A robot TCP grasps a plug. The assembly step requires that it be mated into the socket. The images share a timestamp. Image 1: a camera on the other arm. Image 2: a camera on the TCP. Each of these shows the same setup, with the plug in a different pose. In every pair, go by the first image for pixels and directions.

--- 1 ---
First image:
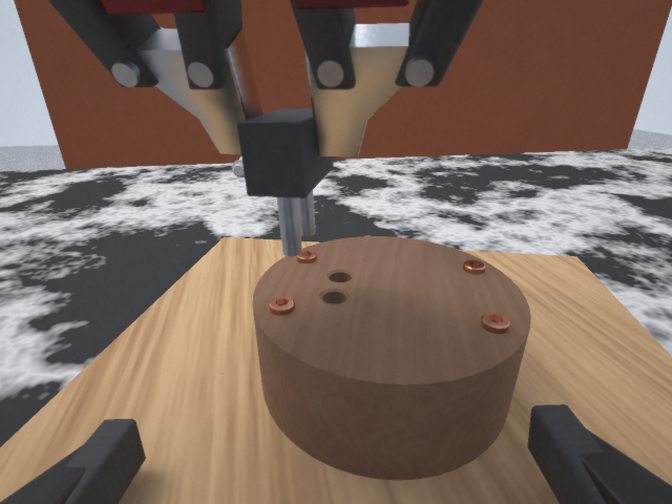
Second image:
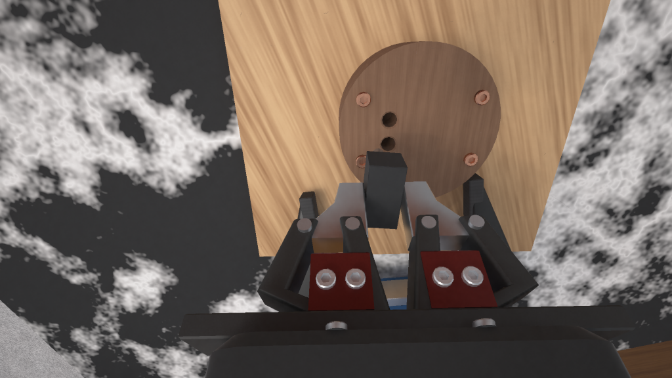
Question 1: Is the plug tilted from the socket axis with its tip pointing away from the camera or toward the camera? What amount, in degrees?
Away, 1 deg
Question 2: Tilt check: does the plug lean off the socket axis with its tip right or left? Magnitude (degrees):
Right, 2 deg
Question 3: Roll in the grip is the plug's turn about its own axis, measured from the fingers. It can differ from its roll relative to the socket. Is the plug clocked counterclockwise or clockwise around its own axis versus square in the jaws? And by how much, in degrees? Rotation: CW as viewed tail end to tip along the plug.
Clockwise, 4 deg
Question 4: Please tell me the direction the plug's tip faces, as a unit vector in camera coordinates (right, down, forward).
[0.04, 0.90, 0.44]

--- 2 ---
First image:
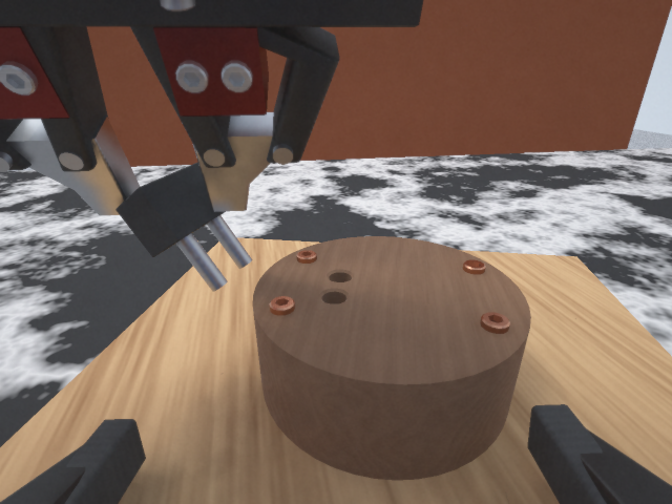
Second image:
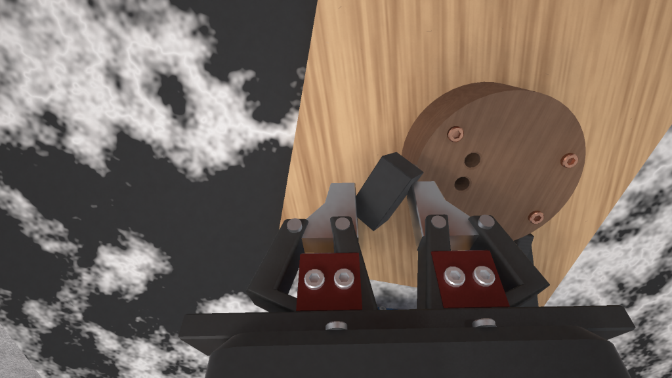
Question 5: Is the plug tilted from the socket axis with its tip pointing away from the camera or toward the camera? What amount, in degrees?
Toward, 15 deg
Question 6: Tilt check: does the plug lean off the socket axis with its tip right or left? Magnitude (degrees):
Right, 30 deg
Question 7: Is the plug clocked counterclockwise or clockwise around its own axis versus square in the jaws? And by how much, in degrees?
Clockwise, 33 deg
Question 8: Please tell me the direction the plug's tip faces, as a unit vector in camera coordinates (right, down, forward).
[0.53, 0.82, 0.23]

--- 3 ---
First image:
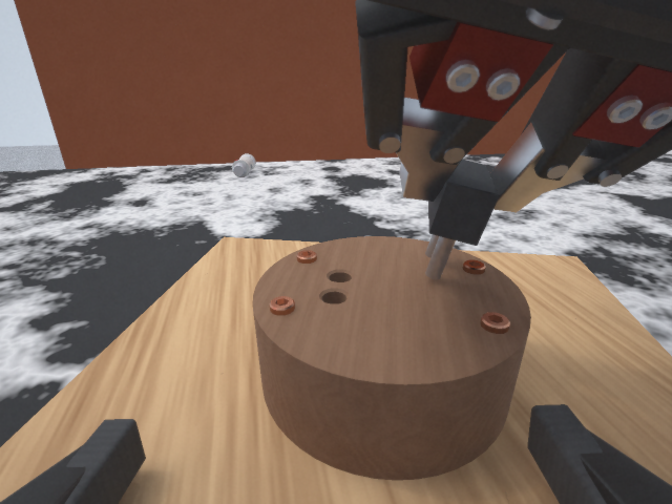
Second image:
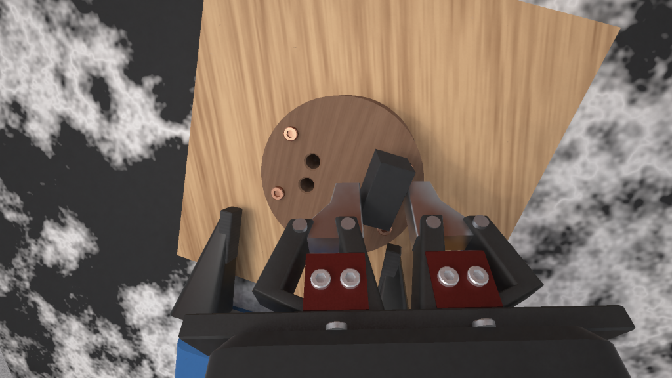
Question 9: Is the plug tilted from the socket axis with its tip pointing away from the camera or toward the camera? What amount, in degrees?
Away, 5 deg
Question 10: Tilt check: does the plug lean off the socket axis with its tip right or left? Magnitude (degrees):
Left, 12 deg
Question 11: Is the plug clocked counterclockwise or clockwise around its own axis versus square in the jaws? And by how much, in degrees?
Clockwise, 18 deg
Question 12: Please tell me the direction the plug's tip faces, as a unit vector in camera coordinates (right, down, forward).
[-0.19, 0.83, 0.52]

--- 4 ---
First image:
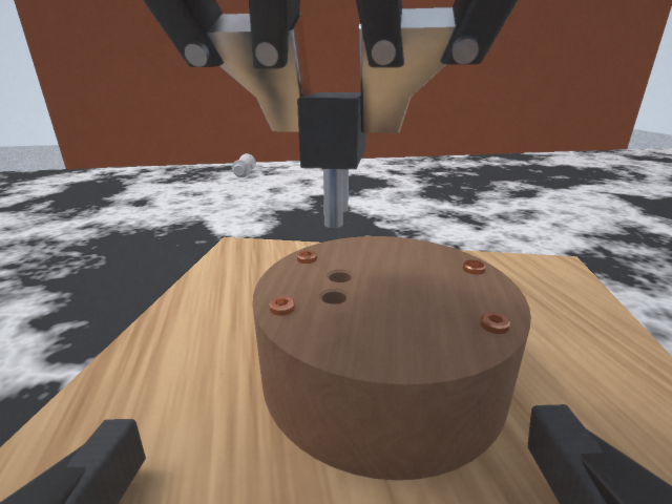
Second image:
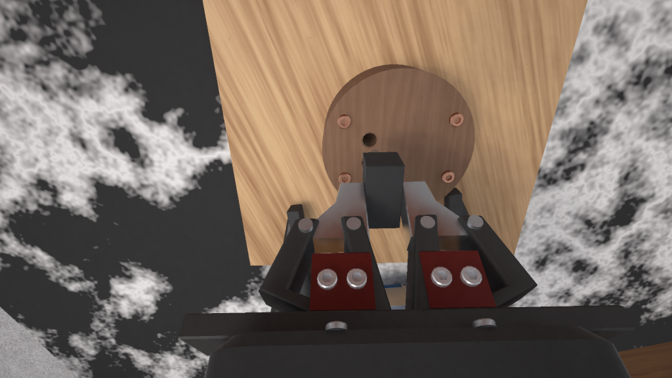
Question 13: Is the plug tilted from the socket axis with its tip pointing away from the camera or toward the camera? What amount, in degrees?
0 deg
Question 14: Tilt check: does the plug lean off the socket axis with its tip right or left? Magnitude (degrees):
0 deg
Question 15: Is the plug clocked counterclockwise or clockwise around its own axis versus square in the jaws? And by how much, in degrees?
0 deg
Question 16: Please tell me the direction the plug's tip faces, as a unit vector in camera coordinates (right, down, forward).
[0.01, 0.90, 0.43]
